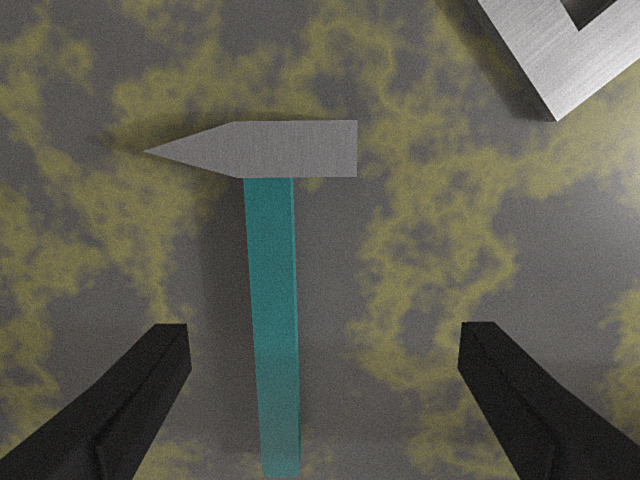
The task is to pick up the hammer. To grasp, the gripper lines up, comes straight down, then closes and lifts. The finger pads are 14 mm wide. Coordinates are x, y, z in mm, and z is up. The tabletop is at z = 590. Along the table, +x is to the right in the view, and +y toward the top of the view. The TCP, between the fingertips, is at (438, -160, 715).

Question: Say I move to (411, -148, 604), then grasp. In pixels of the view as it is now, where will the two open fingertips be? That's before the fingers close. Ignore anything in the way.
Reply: (206, 214) and (341, 213)

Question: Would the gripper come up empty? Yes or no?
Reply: No

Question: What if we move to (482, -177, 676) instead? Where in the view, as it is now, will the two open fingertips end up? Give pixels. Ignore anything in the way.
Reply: (346, 331) and (537, 330)

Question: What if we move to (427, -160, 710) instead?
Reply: (157, 335) and (412, 334)
